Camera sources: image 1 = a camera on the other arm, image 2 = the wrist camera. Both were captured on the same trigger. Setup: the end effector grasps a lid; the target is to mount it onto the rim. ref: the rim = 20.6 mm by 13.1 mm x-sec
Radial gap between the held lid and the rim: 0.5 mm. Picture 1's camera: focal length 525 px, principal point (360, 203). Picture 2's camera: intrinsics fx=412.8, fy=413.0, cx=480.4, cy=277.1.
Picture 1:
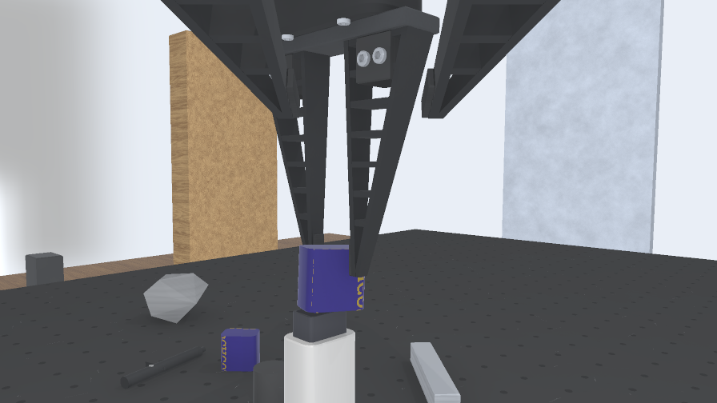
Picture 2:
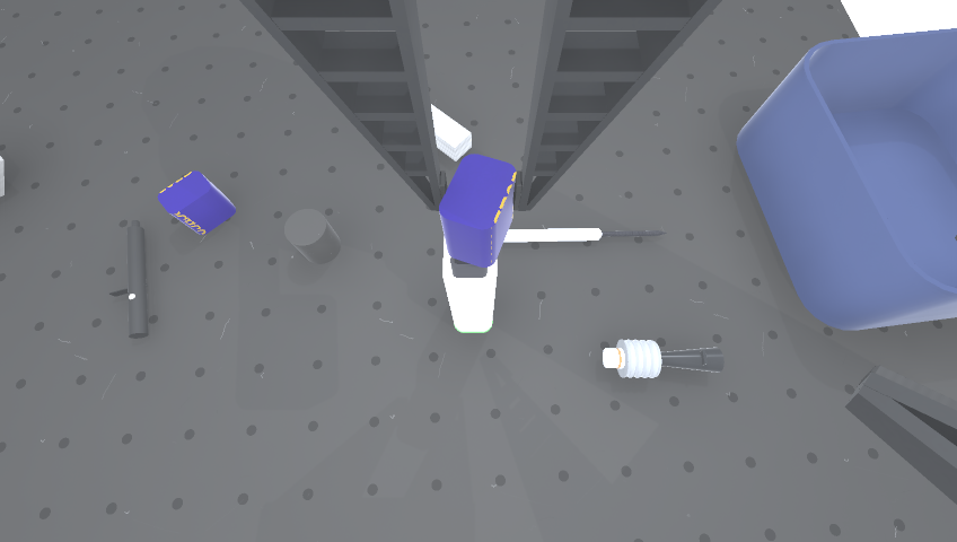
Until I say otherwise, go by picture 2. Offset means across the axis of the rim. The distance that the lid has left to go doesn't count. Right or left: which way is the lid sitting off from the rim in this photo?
right
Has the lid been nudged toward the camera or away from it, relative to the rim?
Away from it
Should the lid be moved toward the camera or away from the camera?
toward the camera
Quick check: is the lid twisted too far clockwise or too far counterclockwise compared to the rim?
clockwise
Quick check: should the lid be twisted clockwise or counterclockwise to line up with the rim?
counterclockwise
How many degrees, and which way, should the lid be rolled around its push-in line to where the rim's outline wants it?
21° counterclockwise.
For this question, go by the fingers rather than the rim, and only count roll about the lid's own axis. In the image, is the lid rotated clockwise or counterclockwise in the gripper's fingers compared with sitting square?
clockwise
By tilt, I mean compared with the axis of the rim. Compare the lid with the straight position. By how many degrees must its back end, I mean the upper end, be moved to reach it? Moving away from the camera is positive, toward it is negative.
-4°
